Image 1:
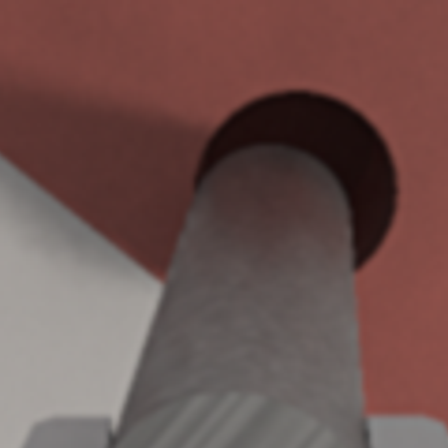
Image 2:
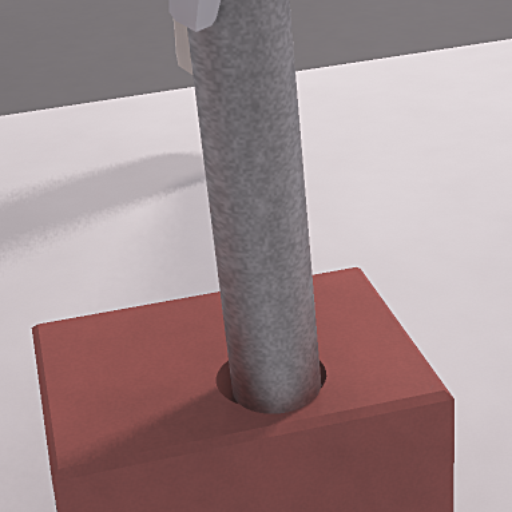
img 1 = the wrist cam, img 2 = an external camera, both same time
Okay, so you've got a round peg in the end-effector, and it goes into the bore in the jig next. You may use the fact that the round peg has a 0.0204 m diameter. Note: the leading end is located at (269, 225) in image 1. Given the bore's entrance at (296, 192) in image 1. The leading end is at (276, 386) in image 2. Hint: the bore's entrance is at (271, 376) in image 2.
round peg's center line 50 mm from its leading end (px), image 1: (257, 323)
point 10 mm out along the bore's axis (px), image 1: (298, 207)
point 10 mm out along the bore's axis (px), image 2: (268, 339)
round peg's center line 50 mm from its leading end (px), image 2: (256, 191)
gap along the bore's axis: 1 mm
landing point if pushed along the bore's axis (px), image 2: (276, 388)
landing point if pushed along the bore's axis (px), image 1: (269, 224)

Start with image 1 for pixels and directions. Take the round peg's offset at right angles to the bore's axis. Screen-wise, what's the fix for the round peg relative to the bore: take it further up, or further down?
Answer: Take it further up on the screen.

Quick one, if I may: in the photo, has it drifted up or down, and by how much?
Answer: Down, 4 mm

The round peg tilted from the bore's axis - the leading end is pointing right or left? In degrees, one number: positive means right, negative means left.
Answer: 2

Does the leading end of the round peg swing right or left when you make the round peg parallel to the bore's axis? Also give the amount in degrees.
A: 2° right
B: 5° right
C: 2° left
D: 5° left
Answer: C

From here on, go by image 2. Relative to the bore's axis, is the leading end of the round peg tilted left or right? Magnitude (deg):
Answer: right, 1°

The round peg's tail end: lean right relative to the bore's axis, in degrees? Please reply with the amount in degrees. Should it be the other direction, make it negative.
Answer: -1
